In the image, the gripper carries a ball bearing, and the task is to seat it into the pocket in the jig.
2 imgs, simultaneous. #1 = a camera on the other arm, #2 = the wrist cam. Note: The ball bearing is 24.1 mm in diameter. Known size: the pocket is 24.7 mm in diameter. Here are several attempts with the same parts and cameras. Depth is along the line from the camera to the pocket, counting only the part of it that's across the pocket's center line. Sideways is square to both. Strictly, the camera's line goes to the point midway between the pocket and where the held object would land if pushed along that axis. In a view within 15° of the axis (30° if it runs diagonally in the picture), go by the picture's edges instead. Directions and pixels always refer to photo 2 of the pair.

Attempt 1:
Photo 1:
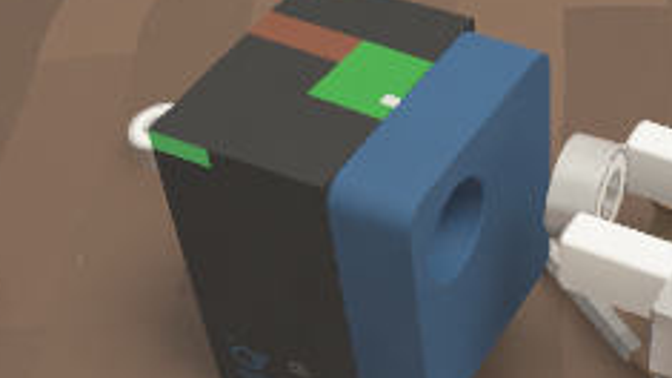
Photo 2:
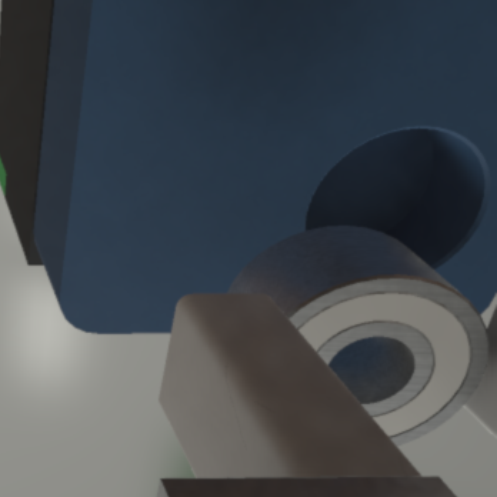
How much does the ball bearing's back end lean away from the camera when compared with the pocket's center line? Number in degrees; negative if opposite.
-3
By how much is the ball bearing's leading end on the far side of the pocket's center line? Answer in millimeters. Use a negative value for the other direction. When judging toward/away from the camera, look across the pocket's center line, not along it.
-11.7
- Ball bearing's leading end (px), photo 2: [322, 312]
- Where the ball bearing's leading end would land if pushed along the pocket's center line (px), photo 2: [256, 242]
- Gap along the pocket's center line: 17.2 mm

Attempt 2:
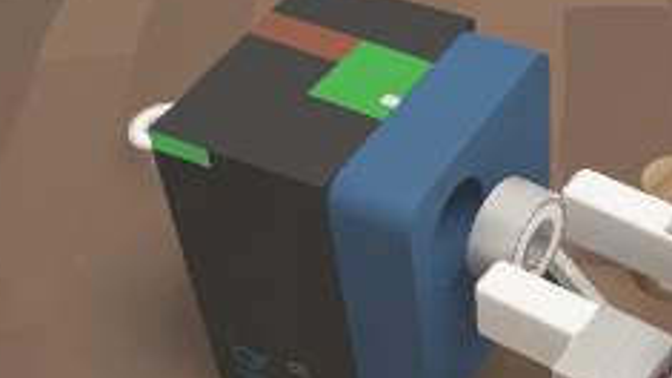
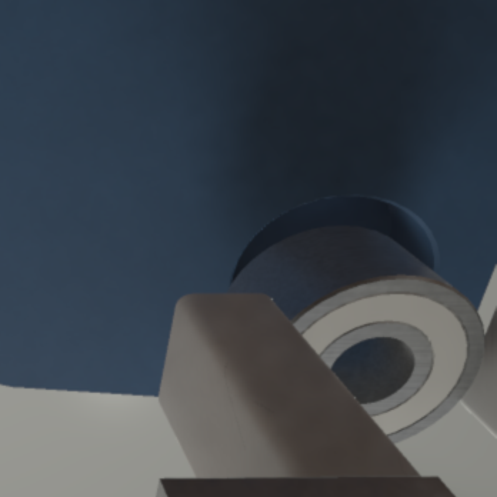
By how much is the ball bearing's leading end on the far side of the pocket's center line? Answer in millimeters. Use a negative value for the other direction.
-3.4
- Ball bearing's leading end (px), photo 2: [317, 312]
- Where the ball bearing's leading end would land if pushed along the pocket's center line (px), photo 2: [293, 279]
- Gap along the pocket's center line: 7.3 mm

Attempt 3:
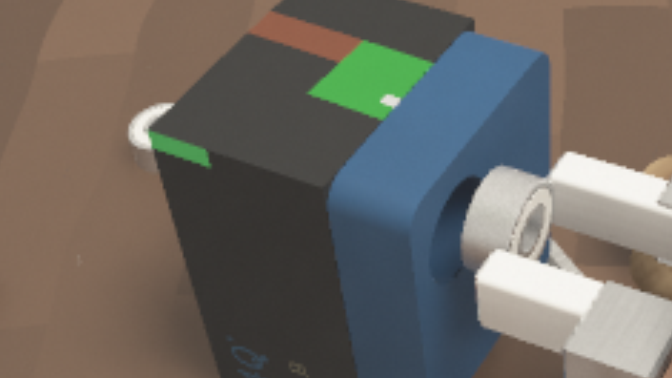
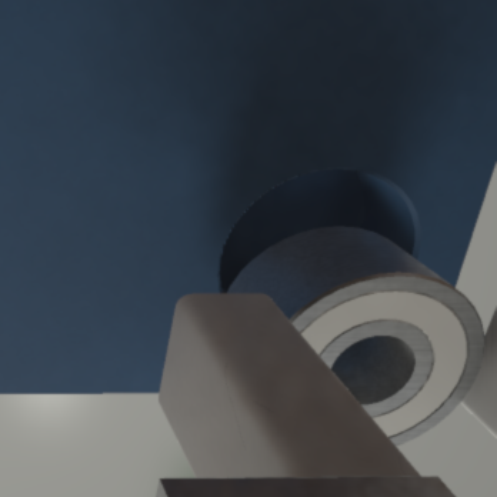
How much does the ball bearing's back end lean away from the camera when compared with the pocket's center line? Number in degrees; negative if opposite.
0
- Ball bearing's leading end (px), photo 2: [316, 314]
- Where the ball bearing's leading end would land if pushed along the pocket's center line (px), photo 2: [290, 288]
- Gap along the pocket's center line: 6.1 mm

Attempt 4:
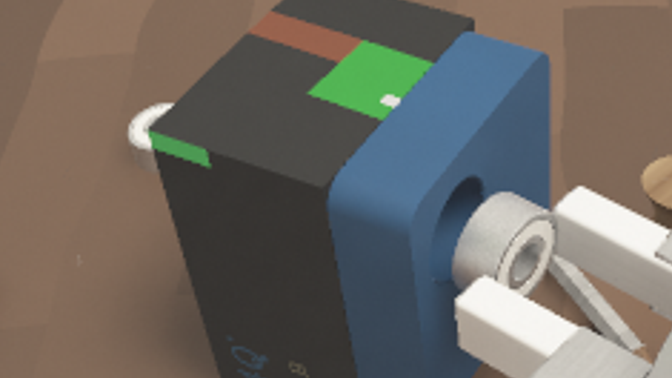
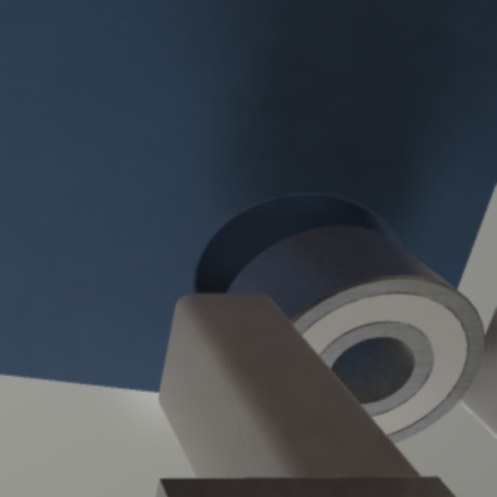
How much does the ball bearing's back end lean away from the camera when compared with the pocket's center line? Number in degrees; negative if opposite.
6
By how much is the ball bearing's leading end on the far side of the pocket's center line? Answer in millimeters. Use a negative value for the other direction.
-0.1
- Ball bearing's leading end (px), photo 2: [317, 312]
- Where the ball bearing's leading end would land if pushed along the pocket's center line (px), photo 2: [297, 279]
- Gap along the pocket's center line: 7.3 mm

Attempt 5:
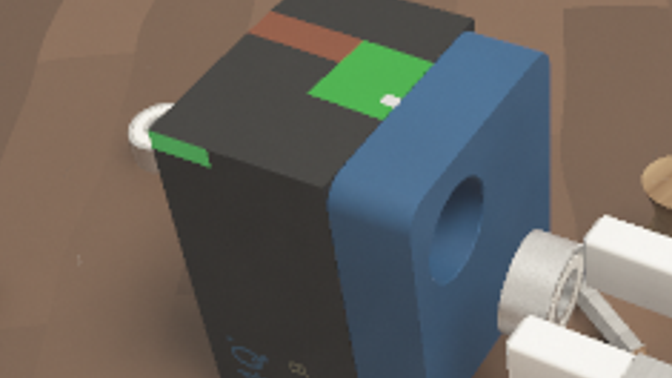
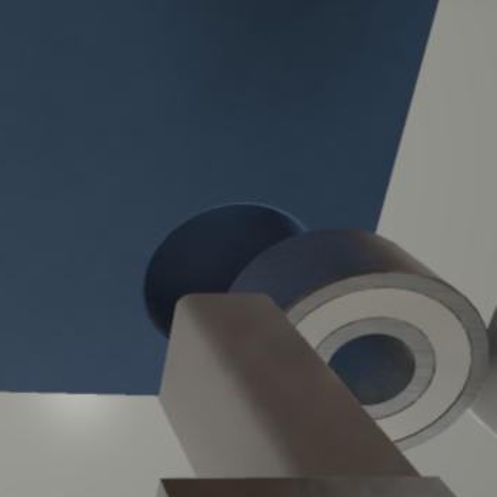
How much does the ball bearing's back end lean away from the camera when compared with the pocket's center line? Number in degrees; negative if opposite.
-4
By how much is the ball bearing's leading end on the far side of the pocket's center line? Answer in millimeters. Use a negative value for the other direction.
-1.5
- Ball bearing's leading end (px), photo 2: [323, 318]
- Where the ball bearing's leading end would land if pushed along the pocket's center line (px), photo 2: [261, 250]
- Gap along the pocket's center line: 17.2 mm
